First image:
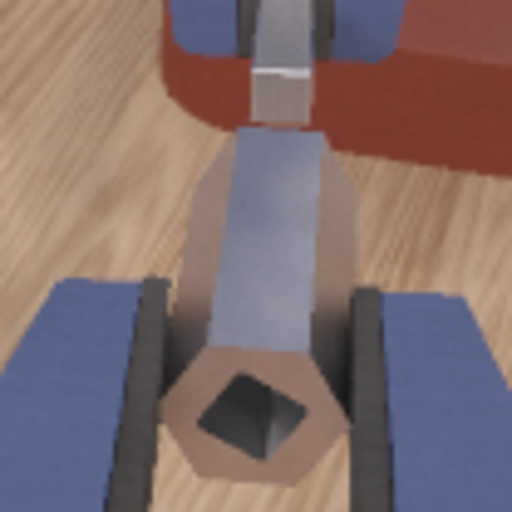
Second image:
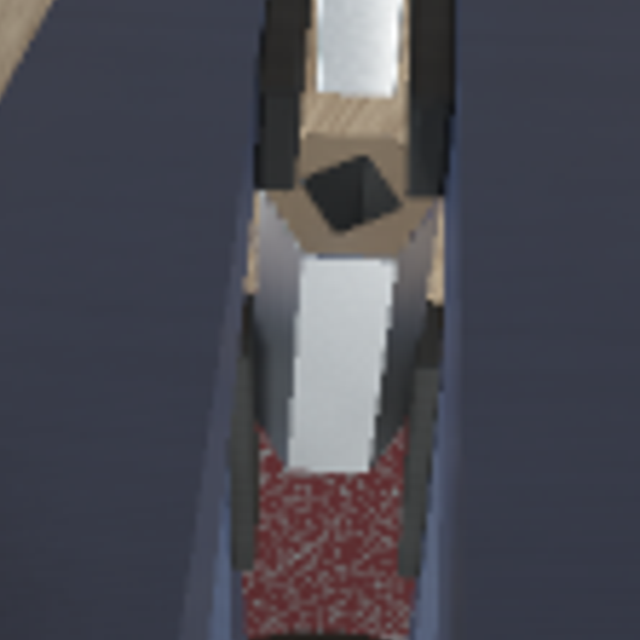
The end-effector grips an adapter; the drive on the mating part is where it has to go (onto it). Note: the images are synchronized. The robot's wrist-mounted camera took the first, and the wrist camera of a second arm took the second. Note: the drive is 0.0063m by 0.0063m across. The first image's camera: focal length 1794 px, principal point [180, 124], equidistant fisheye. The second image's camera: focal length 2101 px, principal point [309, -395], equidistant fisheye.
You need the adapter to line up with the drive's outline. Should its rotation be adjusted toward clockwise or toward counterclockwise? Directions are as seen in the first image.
It should be adjusted toward counterclockwise.

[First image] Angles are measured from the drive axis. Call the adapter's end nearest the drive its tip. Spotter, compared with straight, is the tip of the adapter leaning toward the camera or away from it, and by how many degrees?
Toward the camera, 2°

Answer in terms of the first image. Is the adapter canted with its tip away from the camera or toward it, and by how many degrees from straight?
Tip toward the camera, 2°

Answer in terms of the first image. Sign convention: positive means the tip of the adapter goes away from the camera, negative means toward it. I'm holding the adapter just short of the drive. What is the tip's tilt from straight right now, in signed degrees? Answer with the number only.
-2

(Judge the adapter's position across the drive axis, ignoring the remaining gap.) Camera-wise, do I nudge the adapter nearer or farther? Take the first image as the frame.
nearer
